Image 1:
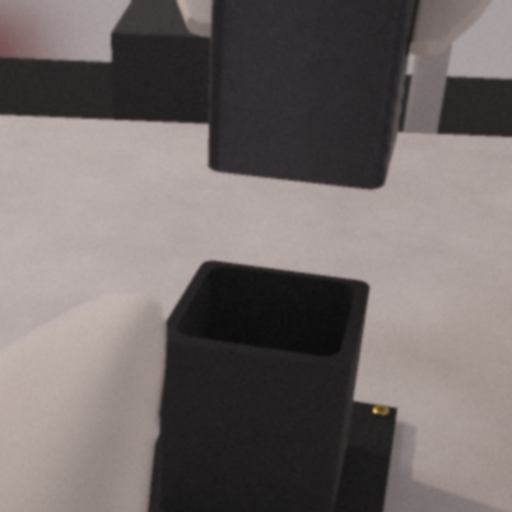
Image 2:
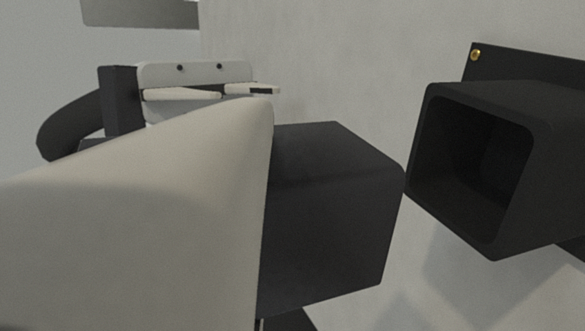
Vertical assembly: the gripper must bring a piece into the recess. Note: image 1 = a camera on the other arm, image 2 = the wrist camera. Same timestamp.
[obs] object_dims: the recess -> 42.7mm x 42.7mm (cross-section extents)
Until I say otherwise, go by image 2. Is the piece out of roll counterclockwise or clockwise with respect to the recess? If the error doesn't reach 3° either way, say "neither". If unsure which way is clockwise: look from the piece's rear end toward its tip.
neither
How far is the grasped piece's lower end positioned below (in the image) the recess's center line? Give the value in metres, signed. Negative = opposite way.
0.0049
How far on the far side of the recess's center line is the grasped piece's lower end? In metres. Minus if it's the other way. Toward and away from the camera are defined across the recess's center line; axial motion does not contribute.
0.0034
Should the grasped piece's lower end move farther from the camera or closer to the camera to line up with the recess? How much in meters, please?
Closer, 0.0034 m
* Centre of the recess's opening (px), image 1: x=269, y=307
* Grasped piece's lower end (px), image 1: x=306, y=153
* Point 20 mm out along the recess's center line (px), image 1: x=275, y=238
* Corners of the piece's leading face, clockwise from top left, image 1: x=242, y=120, x=397, y=137, x=383, y=192, x=203, y=171
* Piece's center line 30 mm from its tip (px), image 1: x=318, y=17
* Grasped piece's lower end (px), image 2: x=354, y=198
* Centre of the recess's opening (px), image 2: x=458, y=166
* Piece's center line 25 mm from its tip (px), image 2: x=281, y=210
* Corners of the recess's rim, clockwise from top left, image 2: x=431, y=92, x=539, y=131, x=490, y=251, x=406, y=188
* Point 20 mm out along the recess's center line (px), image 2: x=414, y=173
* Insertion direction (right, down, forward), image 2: [0.92, -0.11, 0.37]
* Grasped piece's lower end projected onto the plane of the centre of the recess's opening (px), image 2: x=454, y=180
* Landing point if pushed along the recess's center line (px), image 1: x=291, y=310
